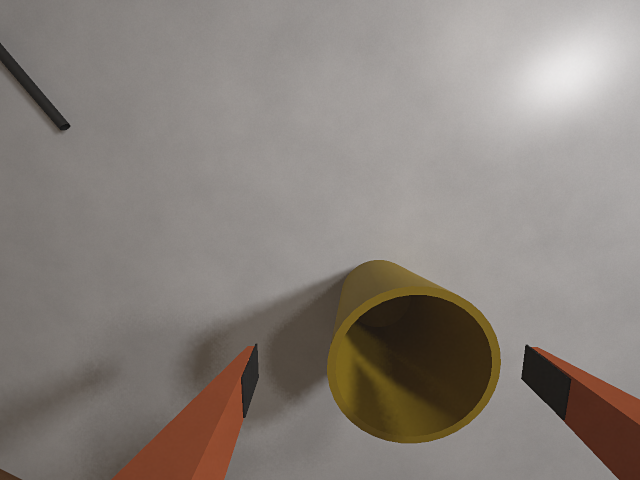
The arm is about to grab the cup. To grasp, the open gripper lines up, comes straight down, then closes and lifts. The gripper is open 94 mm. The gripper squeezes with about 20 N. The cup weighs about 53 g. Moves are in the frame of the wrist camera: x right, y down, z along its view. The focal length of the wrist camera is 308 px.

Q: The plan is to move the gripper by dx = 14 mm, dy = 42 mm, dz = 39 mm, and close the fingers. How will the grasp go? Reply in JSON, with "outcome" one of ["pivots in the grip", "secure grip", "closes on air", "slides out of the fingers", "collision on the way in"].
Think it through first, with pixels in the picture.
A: Open fingertips: (303, 415) and (498, 416)
Their height above the table: 66 mm
Way in: clear.
The fingers overlap it by 18 mm from their tips.
They meet a corner or a slope.
That's too steep for friction to hold.
Answer: {"outcome": "slides out of the fingers"}
